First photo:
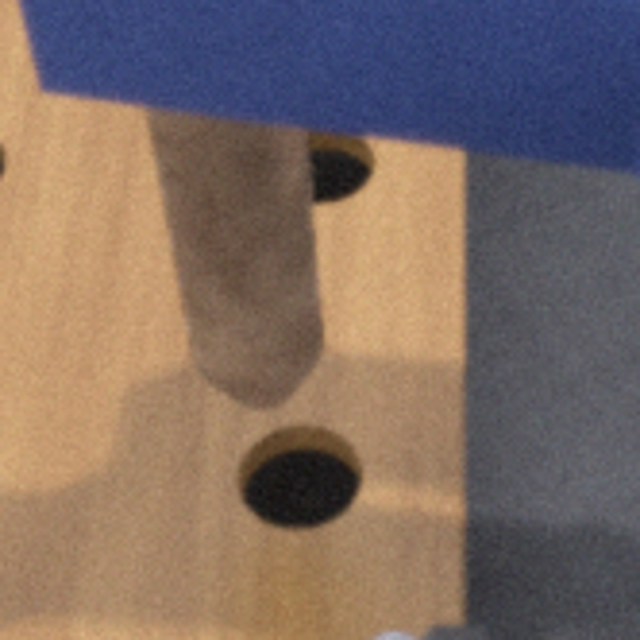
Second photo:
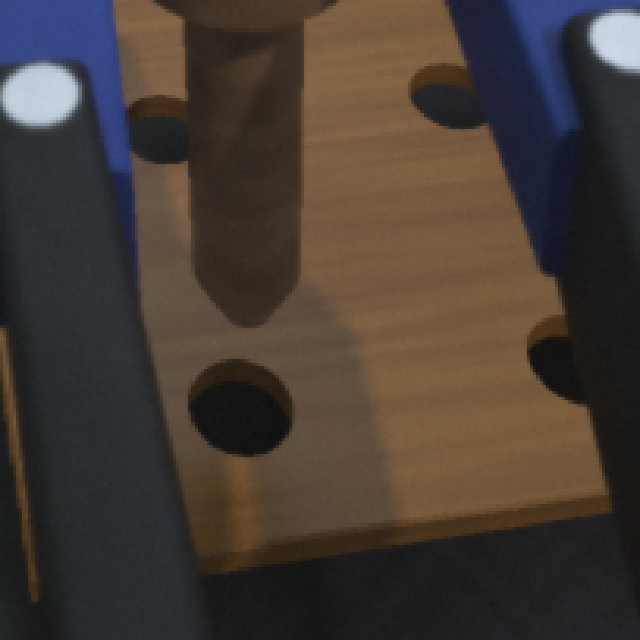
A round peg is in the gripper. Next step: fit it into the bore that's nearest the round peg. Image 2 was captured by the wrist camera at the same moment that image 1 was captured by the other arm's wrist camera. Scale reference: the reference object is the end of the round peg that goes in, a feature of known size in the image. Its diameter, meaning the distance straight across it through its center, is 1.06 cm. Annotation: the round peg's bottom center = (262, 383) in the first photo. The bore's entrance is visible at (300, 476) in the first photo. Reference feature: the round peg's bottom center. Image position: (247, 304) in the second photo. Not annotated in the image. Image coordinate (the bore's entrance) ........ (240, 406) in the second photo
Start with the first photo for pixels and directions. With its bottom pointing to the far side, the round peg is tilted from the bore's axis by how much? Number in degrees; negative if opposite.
5.1
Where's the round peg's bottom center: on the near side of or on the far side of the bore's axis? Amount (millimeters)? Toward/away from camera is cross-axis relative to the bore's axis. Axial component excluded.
1 mm to the far side
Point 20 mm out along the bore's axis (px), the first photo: (283, 330)
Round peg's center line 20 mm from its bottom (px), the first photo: (243, 237)
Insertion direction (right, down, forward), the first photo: [0.04, 0.66, 0.75]
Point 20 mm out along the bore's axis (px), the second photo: (256, 274)
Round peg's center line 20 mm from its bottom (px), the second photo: (245, 166)
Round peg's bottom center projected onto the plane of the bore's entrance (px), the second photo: (237, 387)
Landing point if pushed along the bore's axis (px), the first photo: (275, 474)
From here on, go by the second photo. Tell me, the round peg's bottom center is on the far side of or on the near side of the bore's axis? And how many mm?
2 mm to the far side
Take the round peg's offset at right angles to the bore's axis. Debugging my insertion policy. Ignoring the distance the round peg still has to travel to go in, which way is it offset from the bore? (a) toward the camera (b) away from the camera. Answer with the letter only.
b
